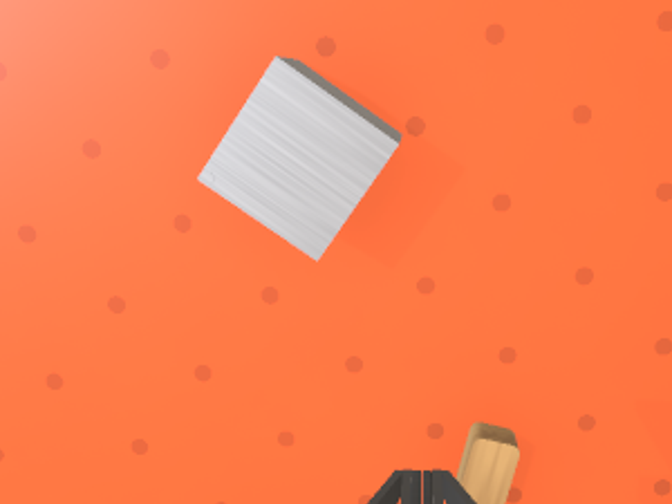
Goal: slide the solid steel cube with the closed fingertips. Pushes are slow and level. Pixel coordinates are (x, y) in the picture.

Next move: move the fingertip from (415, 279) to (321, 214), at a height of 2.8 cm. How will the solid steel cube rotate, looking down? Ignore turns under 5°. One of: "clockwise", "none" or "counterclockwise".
clockwise
